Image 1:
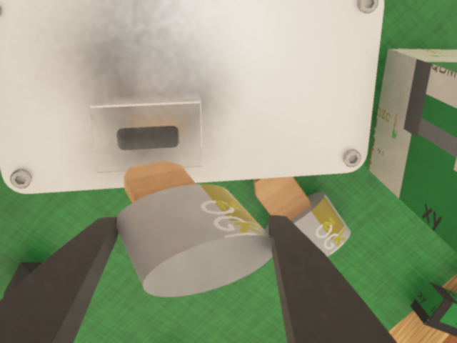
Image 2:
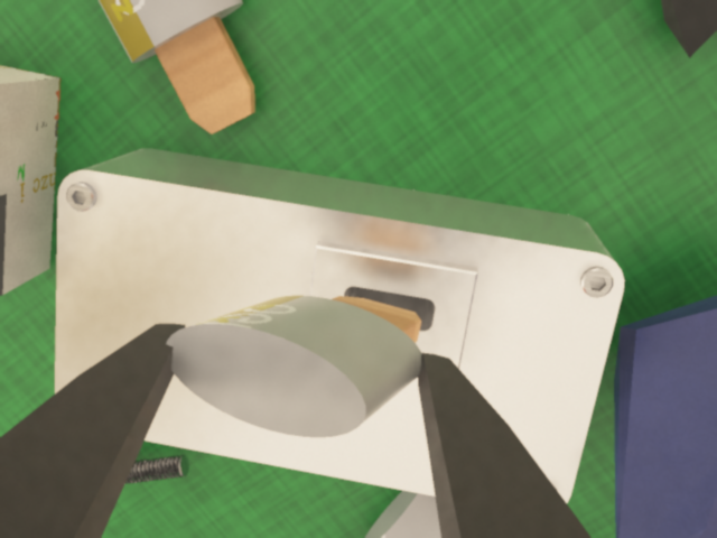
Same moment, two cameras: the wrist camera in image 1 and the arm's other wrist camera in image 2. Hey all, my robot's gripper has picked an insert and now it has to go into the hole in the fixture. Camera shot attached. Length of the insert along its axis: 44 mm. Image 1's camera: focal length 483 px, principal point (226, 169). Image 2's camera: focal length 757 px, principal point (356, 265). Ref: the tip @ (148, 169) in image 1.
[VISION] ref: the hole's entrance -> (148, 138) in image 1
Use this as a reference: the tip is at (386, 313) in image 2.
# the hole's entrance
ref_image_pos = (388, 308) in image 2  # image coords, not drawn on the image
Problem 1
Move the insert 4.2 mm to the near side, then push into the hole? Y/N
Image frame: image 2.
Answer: No. That move goes the wrong way. Tilt the insert's tail end 17.6° right and 4.3° to the far side, pivoting on its tip. Move the insert 4.2 mm to the far side. Then push it straight in.
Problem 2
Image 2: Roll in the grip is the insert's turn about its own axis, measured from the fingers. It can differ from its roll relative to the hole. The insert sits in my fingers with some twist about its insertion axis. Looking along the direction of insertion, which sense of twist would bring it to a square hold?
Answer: Counterclockwise
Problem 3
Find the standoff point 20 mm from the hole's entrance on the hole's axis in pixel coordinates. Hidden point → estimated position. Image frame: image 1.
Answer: (147, 163)
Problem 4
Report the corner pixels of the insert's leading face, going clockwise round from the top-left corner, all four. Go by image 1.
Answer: (127, 167), (166, 160), (167, 170), (128, 178)
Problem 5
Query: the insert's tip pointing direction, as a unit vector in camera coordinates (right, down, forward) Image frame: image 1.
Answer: [-0.43, -0.44, 0.79]
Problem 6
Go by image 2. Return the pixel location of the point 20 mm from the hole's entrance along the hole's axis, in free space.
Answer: (378, 348)
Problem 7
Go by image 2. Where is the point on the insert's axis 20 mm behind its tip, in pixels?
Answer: (340, 337)
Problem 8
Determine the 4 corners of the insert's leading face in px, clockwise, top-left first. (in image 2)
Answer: (360, 297), (416, 312), (413, 330), (357, 314)
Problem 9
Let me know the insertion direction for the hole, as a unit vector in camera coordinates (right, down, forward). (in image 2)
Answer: [0.13, -0.28, 0.95]
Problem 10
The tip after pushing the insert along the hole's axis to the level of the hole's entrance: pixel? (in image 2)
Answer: (393, 289)
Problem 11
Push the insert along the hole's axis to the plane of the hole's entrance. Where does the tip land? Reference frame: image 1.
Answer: (148, 151)
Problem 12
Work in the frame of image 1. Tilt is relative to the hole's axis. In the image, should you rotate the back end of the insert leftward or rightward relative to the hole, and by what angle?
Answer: Leftward, 17.6°
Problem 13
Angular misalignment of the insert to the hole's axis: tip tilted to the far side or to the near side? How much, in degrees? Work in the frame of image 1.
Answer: 4.3° to the near side
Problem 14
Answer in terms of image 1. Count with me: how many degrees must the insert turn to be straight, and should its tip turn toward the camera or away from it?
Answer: 4.3 degrees, away from the camera.
